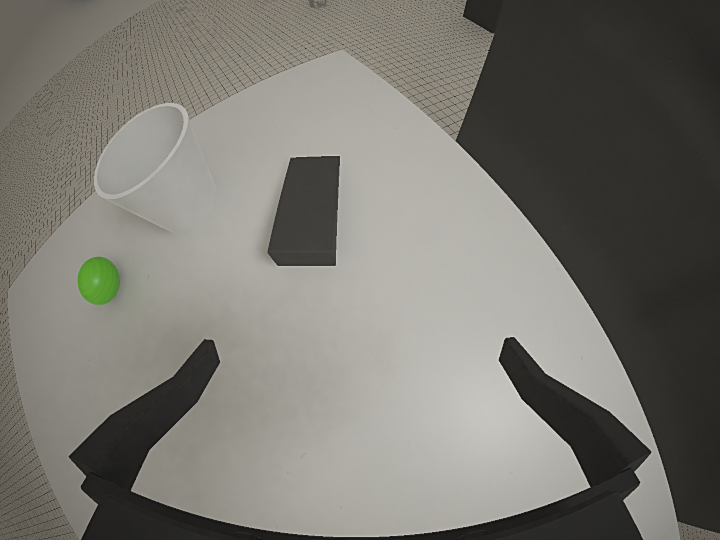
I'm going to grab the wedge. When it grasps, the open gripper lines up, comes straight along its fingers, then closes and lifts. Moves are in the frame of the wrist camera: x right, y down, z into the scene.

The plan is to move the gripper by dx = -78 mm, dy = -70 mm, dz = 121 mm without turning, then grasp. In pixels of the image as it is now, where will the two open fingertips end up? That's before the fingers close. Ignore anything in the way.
(201, 221) and (324, 216)

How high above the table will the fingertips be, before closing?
9 mm

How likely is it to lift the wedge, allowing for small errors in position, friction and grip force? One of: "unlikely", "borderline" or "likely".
unlikely
